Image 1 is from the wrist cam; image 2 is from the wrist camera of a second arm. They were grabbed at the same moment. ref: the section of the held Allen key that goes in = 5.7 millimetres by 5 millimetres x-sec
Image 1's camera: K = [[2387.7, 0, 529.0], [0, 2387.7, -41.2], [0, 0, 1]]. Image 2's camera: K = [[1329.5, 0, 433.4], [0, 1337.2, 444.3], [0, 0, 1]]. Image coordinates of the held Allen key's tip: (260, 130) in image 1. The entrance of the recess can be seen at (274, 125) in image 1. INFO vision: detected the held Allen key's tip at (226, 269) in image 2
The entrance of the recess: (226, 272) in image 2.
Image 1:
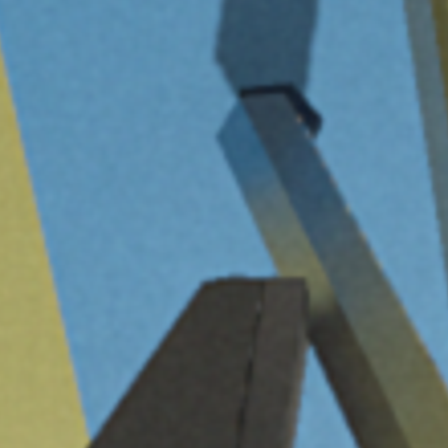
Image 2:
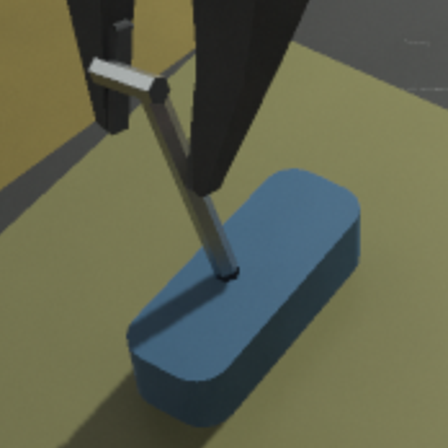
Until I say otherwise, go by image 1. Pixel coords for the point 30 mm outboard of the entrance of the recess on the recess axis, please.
(214, 382)
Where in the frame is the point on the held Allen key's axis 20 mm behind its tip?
(331, 271)
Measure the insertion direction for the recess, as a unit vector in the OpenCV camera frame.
[0.00, -0.37, 0.93]
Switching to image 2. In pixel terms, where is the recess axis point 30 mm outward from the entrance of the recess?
(215, 175)
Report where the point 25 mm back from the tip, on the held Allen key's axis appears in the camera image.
(188, 179)
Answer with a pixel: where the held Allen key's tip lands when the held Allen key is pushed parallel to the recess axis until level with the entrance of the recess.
(227, 275)
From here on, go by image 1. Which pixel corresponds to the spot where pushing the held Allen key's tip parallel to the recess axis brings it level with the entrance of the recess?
(263, 117)
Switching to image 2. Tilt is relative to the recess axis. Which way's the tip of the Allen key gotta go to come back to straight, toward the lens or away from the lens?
Away
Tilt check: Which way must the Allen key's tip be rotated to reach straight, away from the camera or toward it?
The tip must be rotated 11° away from the camera.
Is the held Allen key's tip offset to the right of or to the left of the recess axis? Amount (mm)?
0.1 mm right
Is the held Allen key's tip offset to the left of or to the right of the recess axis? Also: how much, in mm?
0.1 mm right
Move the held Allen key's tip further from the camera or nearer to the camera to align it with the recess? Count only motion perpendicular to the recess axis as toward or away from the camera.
further
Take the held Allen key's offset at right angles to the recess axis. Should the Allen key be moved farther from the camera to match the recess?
Yes
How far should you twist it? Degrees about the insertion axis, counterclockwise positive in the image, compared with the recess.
+9
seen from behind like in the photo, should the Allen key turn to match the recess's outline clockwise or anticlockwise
anticlockwise
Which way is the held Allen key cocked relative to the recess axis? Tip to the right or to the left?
right
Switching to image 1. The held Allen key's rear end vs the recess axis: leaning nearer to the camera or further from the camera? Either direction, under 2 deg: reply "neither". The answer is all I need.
nearer
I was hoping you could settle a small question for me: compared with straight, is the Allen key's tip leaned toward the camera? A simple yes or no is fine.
No
